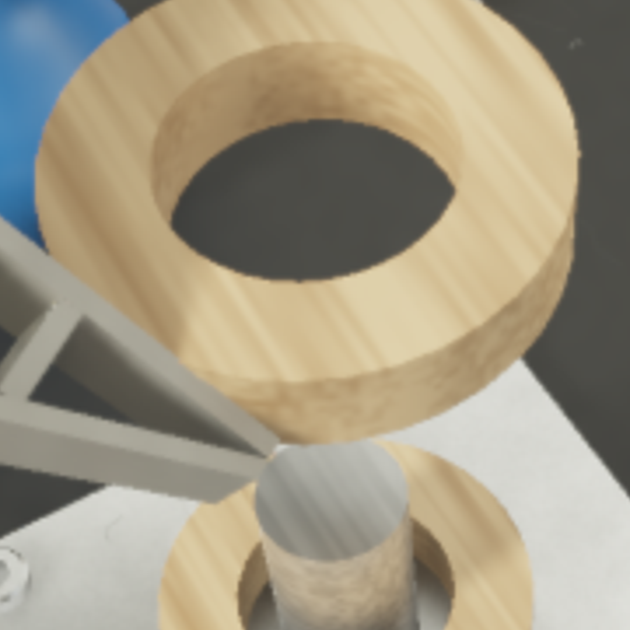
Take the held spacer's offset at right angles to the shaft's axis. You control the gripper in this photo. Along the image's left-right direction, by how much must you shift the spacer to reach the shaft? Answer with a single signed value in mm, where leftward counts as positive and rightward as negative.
+1.9 mm
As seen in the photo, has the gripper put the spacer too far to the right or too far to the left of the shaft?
It has put it too far to the right.
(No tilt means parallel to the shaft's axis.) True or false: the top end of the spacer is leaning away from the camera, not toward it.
False
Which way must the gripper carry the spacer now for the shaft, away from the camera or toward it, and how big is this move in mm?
Away from the camera, 1.0 mm.
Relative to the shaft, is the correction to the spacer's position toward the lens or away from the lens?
Away from the lens
